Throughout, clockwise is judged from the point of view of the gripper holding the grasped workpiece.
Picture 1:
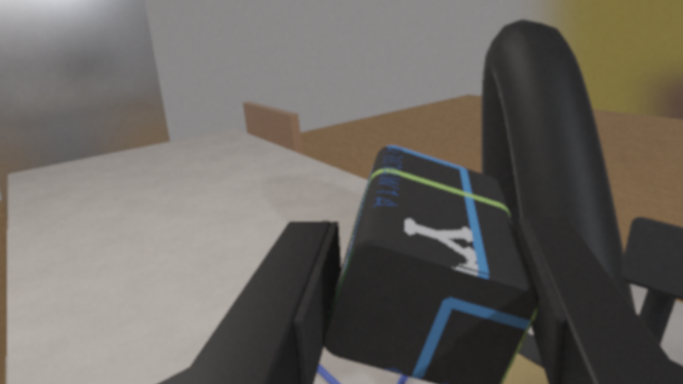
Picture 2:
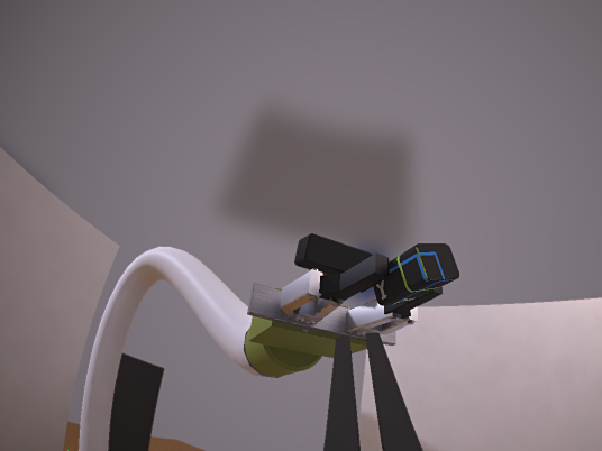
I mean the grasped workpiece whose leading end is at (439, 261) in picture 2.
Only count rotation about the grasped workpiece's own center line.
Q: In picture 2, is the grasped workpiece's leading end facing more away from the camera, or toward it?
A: Toward

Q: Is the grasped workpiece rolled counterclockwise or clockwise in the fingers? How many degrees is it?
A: Clockwise, 19.8 degrees
